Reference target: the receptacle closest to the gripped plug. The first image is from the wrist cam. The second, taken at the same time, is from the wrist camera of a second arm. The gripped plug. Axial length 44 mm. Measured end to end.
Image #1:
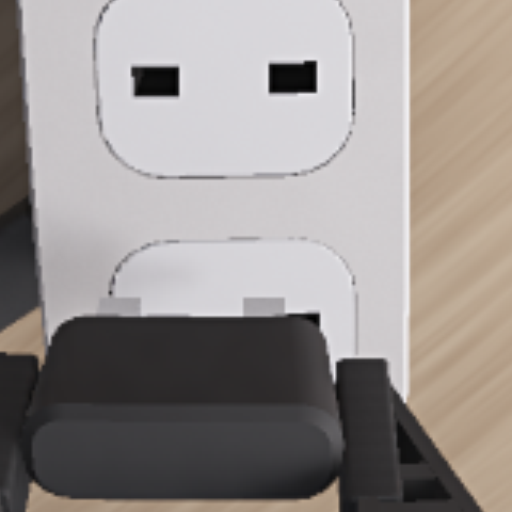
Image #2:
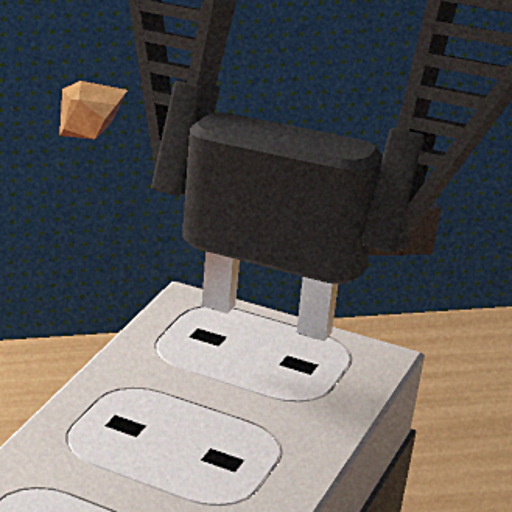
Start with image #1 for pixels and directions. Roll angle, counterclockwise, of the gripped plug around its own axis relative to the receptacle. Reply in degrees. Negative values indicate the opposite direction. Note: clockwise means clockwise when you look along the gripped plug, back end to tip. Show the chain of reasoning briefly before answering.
Across its tip, its midline runs from (101, 307) to (283, 307)
Matched to the receptacle, that would run from (101, 309) to (283, 305)
So it's rolled about 2° clockwise
=> -2

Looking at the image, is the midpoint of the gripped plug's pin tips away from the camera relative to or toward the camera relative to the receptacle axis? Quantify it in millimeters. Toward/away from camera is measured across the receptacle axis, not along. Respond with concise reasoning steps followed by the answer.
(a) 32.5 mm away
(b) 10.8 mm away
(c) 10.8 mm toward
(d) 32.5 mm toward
Image #1: tip at (192, 308), receptacle at (233, 328)
Image #2: tip at (265, 321), receptacle at (252, 350)
Let g be the gap along the axis, d the offset away from image #1's camera, and s the offset to the right in image #1
s ≈ -6.9 mm
In image #1 it looks -2.8 mm out along the axis: 0.45 g + 0.89 d + 0.03 s = -2.8
In image #2 it looks 6.9 mm out along the axis: 0.86 g + 0.47 d + 0.21 s = 6.9
Solving: g = 15.6 mm, d = -10.8 mm
=> c

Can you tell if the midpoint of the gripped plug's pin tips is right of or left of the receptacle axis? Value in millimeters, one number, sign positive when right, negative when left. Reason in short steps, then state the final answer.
Tip at (192, 308), receptacle at (233, 328)
Gap along the axis ≈ 15.6 mm
Pushed straight in, it lands at (197, 268)
Its miss has a component of 41.0 px left
Scale that way ≈ 5.94 px/mm
Offset = 41.0 / 5.94 = 6.9 mm
=> -6.9

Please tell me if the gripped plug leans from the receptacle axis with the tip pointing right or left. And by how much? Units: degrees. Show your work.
Tip at (192, 308)
30 mm back along its center line: (185, 403)
If it were straight, that would be at (179, 403)
The difference has a component of 5.9 px right
At about 7.61 px/mm, that's 5.9 / 7.61 = 0.8 mm
Its back end leans asin(0.8 / 30) = 2° that way, so its tip points left
=> Left, 2 degrees
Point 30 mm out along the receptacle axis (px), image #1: (228, 416)
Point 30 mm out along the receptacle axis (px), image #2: (267, 237)
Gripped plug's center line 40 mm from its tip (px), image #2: (282, 154)
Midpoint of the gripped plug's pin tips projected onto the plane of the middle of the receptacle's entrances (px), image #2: (257, 380)

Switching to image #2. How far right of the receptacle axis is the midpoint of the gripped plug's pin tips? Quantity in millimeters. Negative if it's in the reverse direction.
1.9

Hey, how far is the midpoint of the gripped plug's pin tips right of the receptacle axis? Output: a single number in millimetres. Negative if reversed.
1.9
